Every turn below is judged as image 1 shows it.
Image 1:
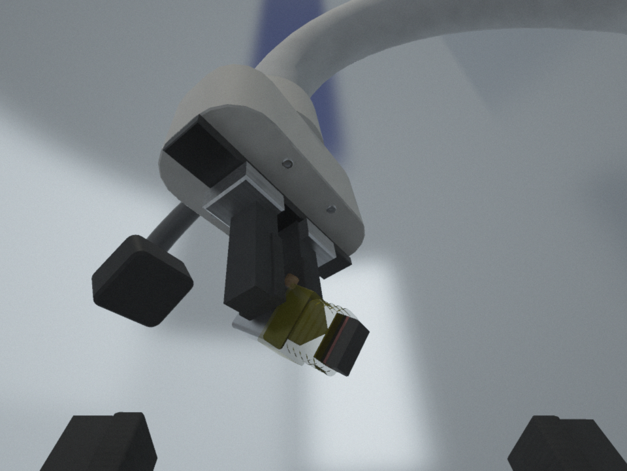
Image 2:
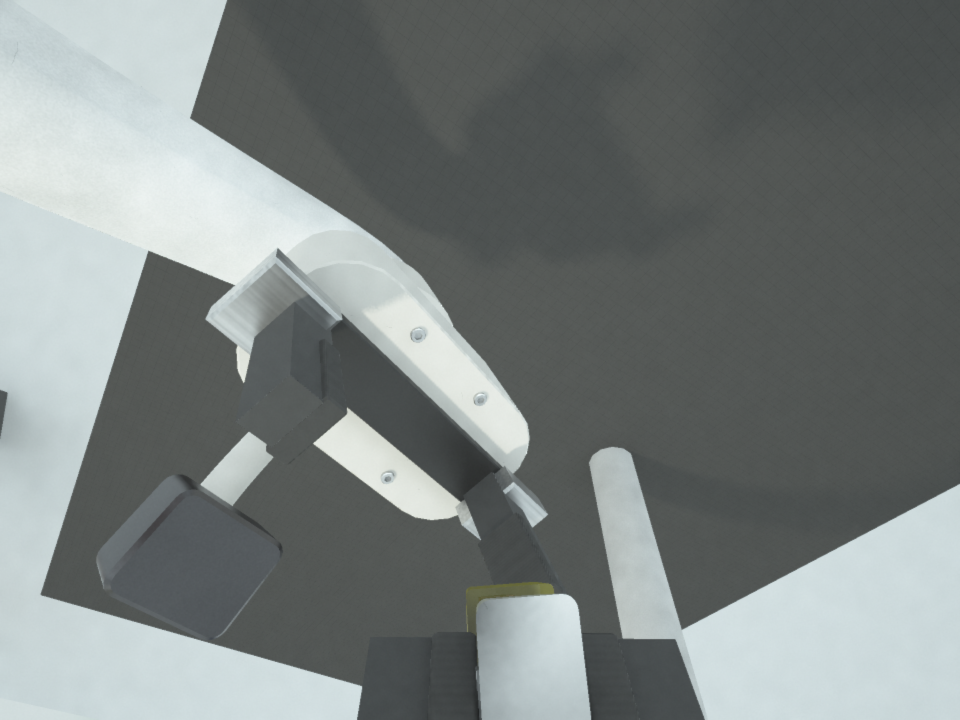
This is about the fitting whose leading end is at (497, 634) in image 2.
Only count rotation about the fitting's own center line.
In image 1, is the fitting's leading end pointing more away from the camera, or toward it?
Toward
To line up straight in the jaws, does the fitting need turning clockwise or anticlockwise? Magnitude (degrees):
Anticlockwise, 5°
